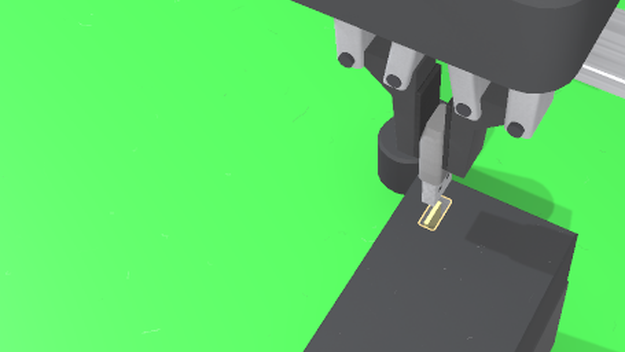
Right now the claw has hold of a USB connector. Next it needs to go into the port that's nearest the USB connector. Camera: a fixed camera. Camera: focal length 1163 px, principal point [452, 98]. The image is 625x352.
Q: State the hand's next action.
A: It's lined up and straight, so push it straight in.
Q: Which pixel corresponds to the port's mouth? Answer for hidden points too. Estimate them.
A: [435, 212]
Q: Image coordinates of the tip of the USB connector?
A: [436, 190]
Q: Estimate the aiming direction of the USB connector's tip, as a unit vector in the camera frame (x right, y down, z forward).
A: [-0.05, 0.64, 0.77]
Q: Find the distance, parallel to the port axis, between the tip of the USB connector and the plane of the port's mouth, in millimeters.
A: 11.8 mm
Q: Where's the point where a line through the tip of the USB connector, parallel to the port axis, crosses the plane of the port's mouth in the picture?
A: [435, 212]
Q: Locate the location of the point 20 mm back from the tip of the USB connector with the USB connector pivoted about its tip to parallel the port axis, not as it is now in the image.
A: [439, 151]
